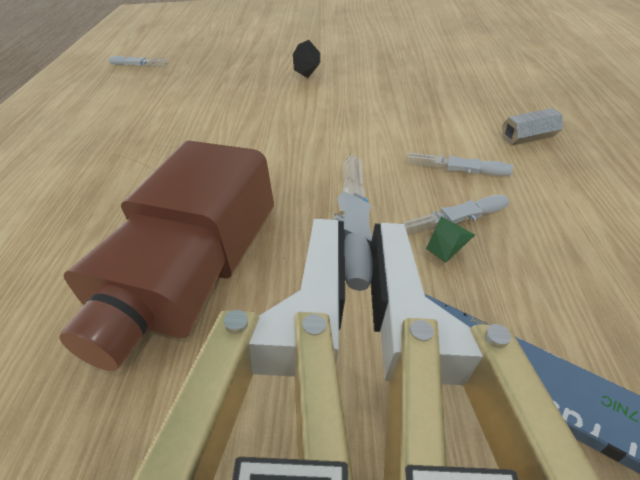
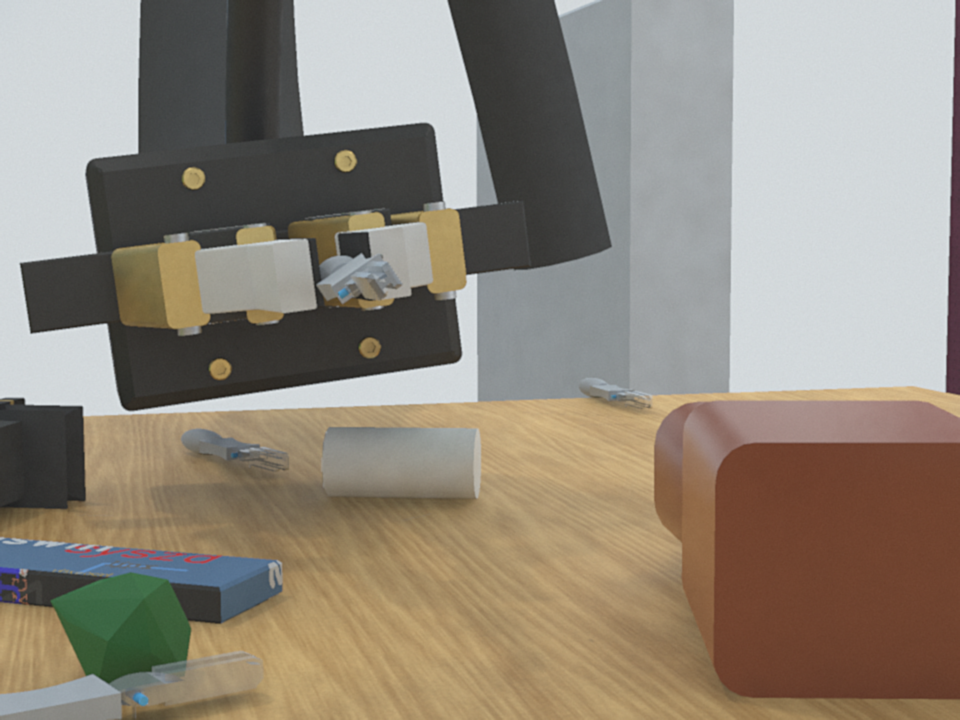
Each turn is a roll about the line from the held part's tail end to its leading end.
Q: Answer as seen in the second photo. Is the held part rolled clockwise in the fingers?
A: no
